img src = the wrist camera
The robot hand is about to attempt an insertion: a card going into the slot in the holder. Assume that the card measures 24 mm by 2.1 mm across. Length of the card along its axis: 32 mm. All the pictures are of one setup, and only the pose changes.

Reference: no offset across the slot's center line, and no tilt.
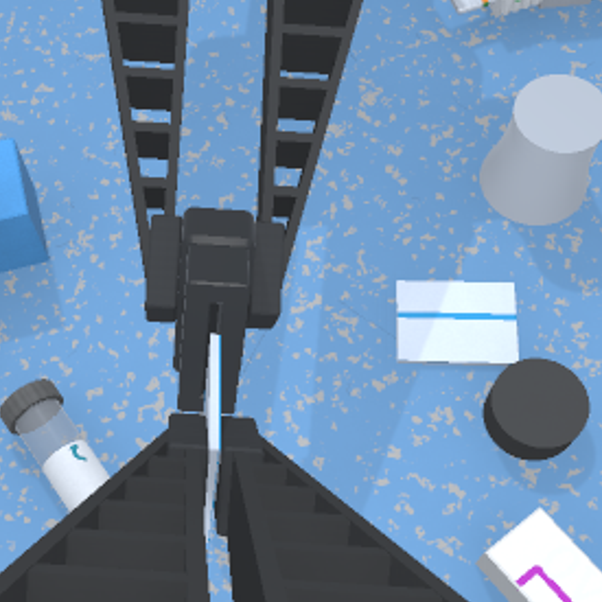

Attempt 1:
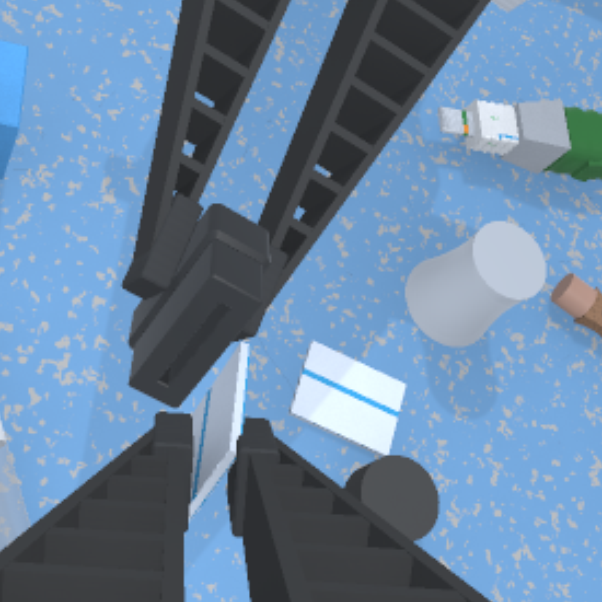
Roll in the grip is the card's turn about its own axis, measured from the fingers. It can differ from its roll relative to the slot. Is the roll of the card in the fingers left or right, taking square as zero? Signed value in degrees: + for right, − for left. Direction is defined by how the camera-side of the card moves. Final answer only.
23

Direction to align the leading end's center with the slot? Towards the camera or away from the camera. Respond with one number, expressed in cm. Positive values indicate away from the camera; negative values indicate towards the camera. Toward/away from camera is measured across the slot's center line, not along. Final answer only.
-0.1

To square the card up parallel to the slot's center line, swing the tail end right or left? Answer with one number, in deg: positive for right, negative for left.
3

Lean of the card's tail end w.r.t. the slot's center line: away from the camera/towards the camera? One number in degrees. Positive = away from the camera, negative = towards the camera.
-2
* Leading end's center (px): [217, 384]

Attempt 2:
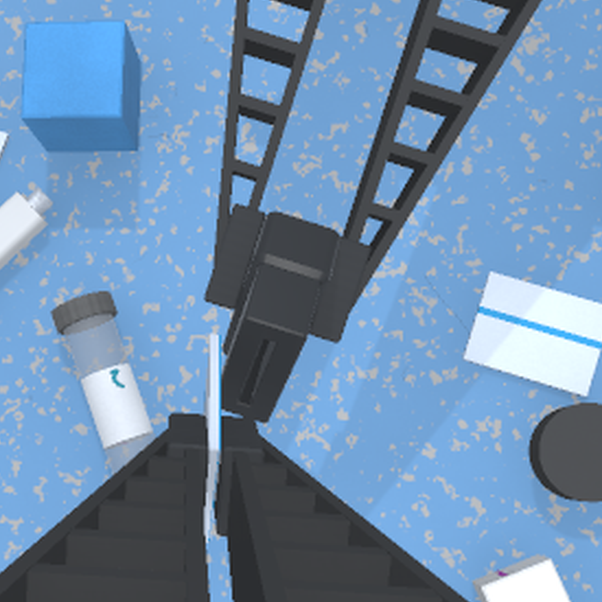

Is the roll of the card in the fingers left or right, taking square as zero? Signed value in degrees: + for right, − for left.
0

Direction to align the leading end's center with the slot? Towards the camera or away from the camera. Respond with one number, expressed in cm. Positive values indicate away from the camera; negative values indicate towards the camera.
-0.1

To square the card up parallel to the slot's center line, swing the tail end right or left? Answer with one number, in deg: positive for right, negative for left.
-11

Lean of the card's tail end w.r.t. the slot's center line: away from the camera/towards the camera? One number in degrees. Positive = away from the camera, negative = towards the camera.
-18
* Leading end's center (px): [211, 381]

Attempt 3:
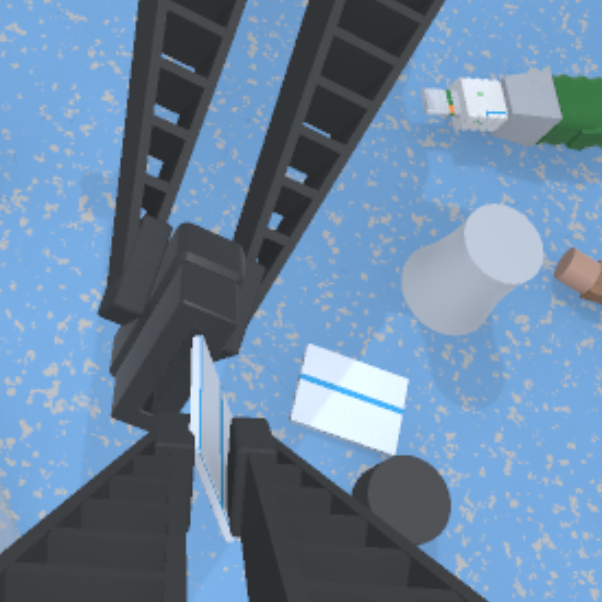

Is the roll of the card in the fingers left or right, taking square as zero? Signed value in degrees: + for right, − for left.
-20

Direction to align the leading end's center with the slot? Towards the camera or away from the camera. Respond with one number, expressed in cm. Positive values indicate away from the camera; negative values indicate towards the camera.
0.0

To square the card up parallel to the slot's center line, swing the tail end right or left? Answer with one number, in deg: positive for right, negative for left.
0

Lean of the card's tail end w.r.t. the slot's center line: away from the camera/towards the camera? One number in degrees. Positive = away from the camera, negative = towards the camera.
0
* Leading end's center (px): [214, 380]

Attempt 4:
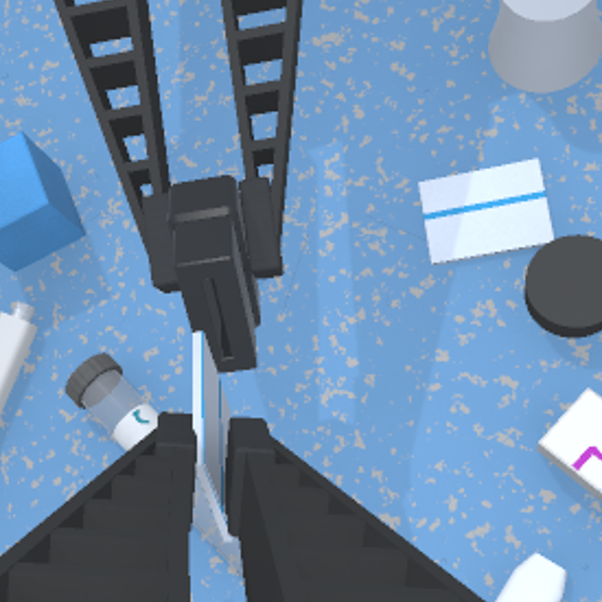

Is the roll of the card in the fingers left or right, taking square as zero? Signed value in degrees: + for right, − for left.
-18

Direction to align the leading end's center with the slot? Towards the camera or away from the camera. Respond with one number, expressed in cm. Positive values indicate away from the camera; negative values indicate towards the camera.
0.7

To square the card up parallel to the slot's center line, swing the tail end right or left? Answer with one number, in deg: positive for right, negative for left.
0

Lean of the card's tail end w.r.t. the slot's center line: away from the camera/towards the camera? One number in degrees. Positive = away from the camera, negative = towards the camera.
0
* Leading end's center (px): [212, 372]

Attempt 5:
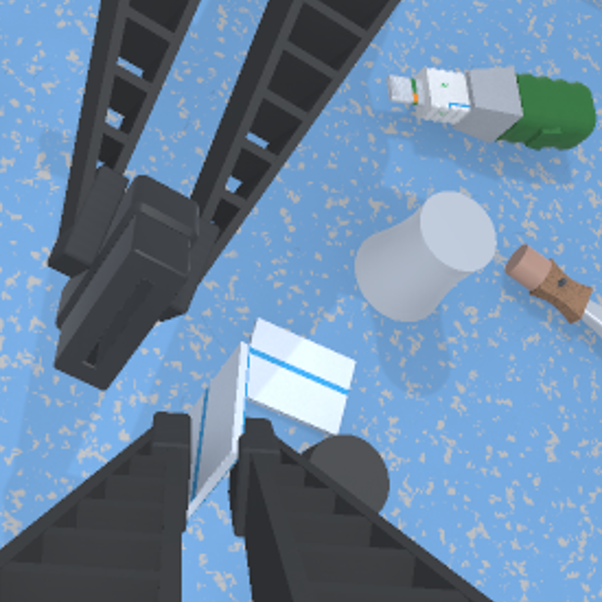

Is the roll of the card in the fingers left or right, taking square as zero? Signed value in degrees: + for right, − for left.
25

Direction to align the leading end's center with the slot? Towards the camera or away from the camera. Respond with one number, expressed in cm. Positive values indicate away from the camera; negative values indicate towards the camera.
-0.9

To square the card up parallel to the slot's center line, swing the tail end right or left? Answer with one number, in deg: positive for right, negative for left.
4

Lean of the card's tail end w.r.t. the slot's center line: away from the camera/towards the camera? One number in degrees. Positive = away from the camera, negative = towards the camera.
-2
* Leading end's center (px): [215, 383]
